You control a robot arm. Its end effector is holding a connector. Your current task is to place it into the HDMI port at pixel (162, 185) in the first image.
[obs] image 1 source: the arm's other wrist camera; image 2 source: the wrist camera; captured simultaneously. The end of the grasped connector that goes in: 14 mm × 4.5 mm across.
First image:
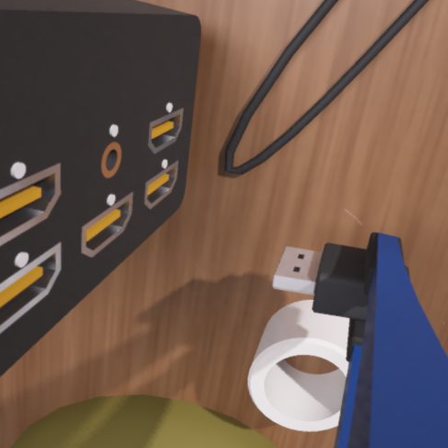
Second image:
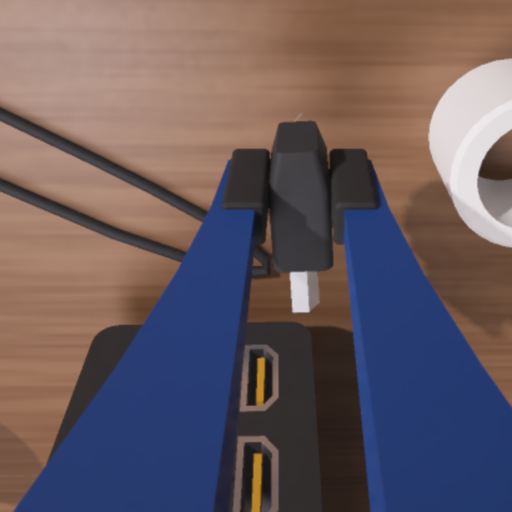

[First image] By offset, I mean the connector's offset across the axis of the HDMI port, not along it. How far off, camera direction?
4.5 mm too close to the camera.

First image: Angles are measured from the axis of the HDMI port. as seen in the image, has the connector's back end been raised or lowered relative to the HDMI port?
it's been raised.

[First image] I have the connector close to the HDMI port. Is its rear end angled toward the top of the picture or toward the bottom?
Top

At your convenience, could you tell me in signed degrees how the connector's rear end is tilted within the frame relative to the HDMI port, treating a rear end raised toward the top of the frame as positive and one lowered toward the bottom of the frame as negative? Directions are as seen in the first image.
+2.7°

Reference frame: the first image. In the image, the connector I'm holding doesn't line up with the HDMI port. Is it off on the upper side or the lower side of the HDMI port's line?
lower
